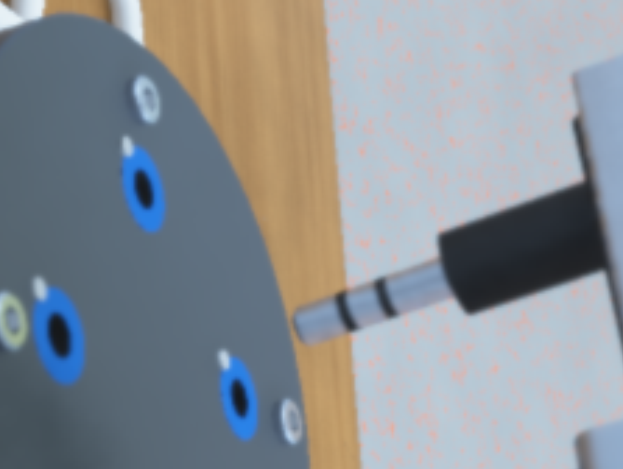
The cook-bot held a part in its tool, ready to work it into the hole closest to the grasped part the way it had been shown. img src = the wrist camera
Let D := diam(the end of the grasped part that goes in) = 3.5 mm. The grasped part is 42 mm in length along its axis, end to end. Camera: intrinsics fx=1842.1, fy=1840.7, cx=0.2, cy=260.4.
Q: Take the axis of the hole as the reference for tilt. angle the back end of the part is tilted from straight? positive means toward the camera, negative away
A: -4°

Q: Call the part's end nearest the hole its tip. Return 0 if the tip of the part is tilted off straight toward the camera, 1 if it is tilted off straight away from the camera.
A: 0

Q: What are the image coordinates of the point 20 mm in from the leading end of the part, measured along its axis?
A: (526, 249)

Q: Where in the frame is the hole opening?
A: (59, 335)

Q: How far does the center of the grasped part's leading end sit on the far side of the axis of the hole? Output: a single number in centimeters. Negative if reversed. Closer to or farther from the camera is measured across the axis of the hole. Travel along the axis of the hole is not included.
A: 0.26

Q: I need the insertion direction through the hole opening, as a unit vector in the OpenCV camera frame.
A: [-0.84, 0.20, 0.50]

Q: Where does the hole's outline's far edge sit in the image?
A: (70, 333)

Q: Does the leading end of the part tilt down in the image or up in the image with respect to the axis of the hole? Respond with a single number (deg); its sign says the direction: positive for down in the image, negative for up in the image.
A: 8

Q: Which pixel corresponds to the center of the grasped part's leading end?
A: (298, 328)

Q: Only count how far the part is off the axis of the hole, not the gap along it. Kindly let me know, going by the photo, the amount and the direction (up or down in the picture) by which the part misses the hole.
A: Down, 3.5 mm

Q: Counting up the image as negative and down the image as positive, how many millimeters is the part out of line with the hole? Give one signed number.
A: +3.5 mm

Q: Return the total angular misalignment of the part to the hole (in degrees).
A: 9°
